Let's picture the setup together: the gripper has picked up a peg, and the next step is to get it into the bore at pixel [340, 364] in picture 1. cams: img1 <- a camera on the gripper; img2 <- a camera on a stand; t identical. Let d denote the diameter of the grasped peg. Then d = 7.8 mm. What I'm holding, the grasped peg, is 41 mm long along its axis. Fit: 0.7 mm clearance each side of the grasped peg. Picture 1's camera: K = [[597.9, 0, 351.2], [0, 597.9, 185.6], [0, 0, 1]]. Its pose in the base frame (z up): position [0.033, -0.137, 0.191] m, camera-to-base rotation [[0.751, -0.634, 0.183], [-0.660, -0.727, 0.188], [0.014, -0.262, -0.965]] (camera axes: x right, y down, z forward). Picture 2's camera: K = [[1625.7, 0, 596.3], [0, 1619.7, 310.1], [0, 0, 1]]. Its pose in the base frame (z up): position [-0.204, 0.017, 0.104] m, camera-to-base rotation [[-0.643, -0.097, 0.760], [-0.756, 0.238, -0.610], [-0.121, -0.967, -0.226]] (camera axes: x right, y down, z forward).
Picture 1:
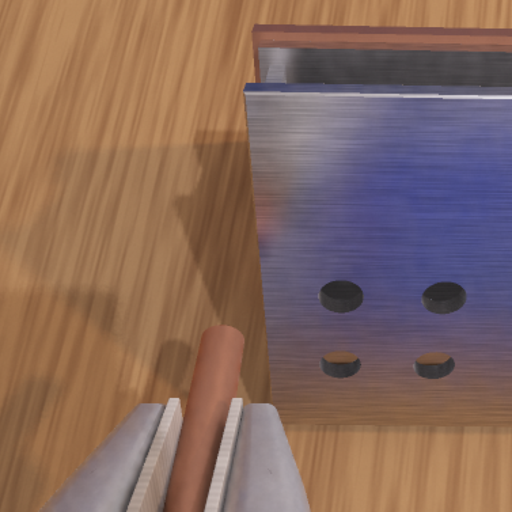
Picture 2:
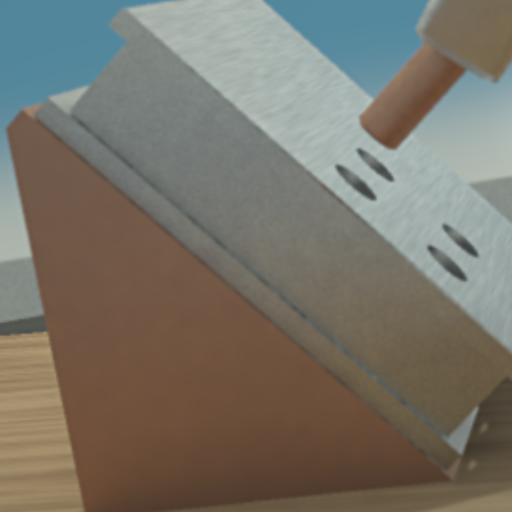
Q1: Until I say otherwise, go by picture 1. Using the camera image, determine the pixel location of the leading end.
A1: x=223, y=337
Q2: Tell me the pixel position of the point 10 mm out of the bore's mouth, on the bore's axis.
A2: x=339, y=403
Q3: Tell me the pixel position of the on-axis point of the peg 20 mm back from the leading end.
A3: x=205, y=435
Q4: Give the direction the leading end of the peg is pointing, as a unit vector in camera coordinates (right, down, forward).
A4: [-0.04, -0.56, 0.82]
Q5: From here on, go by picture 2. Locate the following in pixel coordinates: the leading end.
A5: x=375, y=135
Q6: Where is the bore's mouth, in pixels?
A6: x=447, y=263
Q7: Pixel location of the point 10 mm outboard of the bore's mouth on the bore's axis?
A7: x=485, y=222
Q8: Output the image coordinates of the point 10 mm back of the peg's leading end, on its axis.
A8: x=416, y=89
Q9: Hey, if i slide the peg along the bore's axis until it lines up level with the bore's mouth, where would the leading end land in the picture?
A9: x=323, y=194
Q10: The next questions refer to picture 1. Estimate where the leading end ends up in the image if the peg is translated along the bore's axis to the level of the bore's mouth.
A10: x=234, y=288
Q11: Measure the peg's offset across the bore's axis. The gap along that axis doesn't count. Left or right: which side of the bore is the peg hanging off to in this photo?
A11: left
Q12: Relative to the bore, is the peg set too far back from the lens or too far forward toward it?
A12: Too far forward toward the lens, 21 mm.
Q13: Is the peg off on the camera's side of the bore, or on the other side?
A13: the camera's side
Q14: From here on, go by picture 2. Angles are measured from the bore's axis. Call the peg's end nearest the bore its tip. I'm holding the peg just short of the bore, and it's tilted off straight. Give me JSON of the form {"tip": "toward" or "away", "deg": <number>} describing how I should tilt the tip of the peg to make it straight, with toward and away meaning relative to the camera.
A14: {"tip": "away", "deg": 2.1}
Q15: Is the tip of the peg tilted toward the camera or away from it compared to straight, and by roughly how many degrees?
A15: Toward the camera, 2.1°
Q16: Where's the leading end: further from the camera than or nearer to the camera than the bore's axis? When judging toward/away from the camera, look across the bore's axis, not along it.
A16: Nearer
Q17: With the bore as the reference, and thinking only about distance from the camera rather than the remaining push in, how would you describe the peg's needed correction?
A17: Further from the camera
